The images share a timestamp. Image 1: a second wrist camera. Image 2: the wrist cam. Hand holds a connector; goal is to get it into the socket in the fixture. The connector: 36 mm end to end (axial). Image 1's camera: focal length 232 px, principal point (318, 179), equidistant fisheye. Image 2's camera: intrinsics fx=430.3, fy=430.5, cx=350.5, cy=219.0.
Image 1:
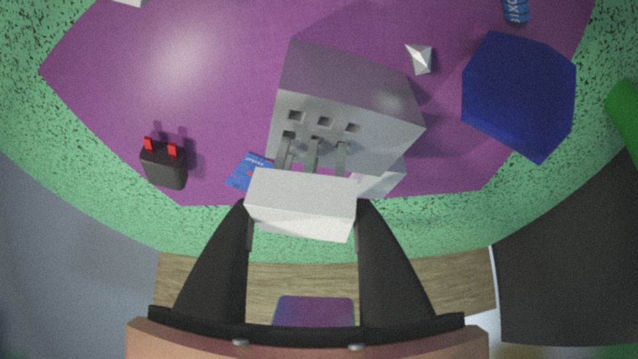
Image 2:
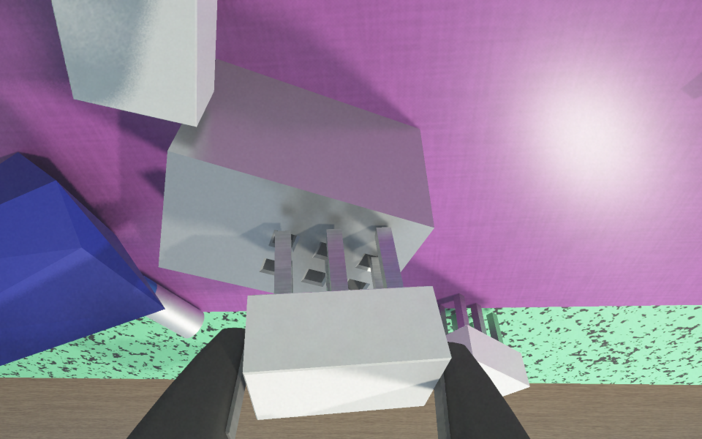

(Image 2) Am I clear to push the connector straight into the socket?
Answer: Not yet. Tilt the connector's rear end 8° left and 2° toward the camera, pivoting on its leading end. Roll it 17° clockwise, as seen from its rear end. Shift the connector 2.5 mm left and 10.1 mm away from the camera. Then slide it straight in.
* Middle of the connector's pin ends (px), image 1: (314, 151)
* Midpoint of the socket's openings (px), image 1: (320, 132)
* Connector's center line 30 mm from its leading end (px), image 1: (302, 213)
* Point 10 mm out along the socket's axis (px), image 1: (320, 151)
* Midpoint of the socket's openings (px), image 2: (321, 265)
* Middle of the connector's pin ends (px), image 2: (332, 249)
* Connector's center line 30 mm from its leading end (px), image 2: (343, 364)
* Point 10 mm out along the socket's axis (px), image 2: (318, 296)
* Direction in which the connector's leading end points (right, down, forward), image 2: [-0.10, -0.75, 0.65]
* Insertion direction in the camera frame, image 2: [0.03, -0.72, 0.69]
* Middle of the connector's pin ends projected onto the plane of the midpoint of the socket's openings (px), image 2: (333, 242)
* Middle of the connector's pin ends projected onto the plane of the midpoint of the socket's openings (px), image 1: (314, 147)
